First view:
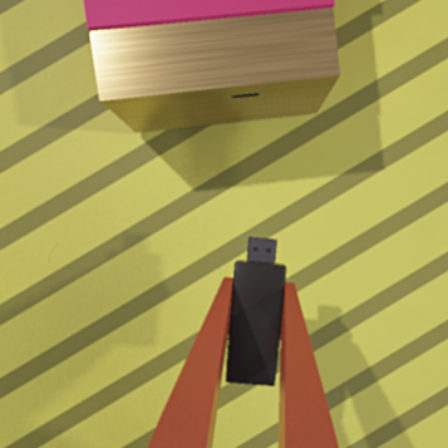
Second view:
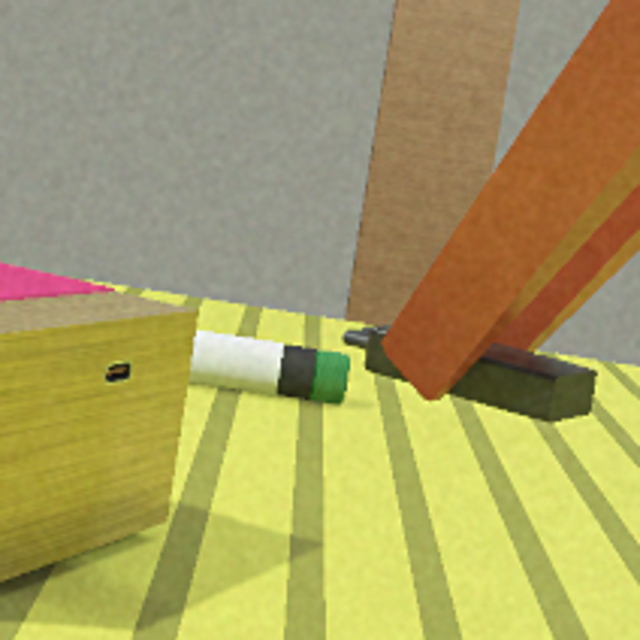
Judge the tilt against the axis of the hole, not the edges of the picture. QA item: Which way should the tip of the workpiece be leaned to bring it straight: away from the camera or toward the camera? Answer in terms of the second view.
The tip should be leaned 12° toward the camera.
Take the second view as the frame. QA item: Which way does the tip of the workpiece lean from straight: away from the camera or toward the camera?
The tip leans 12° away from the camera.
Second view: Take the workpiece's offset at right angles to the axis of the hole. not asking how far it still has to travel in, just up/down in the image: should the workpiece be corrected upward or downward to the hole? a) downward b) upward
a
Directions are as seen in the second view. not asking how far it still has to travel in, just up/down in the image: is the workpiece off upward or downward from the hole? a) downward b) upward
b
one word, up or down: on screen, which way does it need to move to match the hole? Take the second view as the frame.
down
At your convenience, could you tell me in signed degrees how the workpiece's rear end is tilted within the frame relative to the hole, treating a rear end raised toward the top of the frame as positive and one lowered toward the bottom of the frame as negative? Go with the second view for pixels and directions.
-3°
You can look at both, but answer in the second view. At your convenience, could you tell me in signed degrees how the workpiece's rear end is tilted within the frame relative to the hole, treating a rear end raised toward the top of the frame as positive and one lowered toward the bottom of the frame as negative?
-3°
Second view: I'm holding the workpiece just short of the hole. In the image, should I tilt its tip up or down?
Down
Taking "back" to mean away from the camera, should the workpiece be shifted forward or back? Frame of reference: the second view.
back
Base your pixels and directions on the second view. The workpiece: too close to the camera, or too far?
Too close
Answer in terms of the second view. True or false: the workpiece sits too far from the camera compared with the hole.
False
